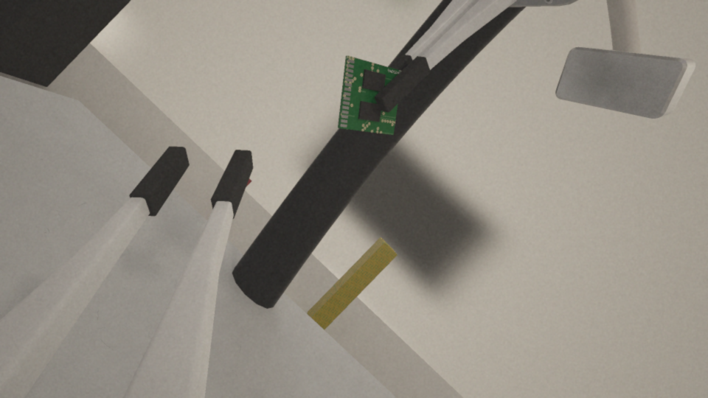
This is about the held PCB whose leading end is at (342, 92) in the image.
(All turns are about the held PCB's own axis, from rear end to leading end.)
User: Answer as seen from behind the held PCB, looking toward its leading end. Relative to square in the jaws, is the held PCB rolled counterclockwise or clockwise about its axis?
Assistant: Clockwise

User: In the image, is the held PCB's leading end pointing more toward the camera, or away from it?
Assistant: Toward

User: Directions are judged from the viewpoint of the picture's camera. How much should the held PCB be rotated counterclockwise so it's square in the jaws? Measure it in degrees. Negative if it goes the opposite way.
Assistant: -9

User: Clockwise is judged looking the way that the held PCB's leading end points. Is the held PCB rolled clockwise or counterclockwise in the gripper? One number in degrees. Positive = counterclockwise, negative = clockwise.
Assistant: -9
